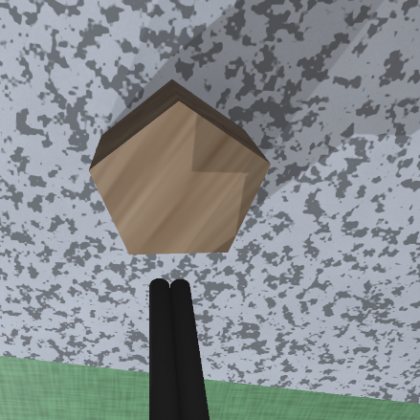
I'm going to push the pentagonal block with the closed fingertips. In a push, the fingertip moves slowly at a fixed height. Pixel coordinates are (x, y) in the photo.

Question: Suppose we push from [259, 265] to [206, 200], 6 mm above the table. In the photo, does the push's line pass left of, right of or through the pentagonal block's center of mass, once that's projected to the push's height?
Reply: Through it

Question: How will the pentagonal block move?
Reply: It slides along with almost no turn.
